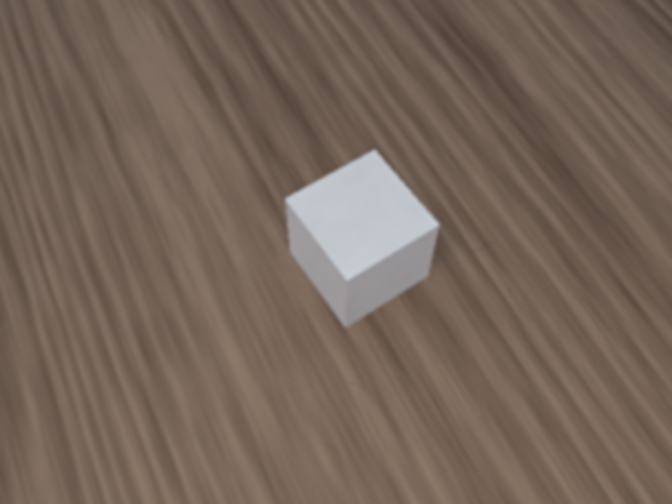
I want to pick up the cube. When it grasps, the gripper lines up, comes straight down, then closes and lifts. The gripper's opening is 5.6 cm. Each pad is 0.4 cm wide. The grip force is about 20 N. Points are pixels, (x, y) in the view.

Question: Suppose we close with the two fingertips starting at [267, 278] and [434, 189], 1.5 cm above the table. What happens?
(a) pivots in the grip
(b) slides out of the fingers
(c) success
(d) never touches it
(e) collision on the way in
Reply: c
